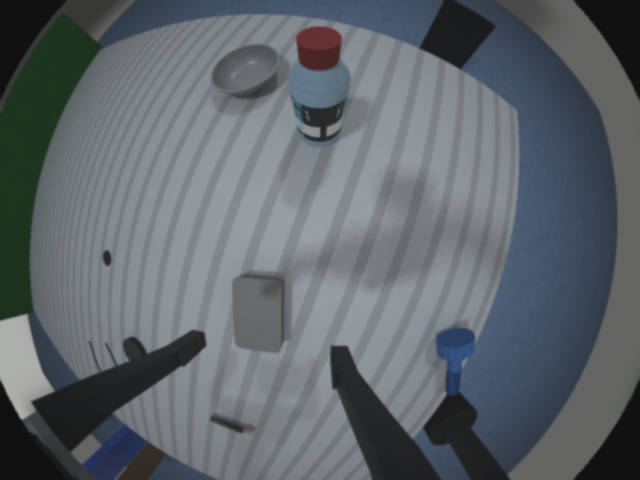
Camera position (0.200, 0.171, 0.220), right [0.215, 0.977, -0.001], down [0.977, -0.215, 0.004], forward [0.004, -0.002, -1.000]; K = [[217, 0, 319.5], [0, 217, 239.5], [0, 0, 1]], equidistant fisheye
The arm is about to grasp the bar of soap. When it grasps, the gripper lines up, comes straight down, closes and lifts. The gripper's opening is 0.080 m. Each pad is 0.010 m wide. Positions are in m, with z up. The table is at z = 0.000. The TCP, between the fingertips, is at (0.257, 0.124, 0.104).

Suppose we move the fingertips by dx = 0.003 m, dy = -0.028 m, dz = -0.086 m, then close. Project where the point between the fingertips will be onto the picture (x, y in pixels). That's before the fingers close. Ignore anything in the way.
(259, 313)

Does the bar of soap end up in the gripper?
Yes.
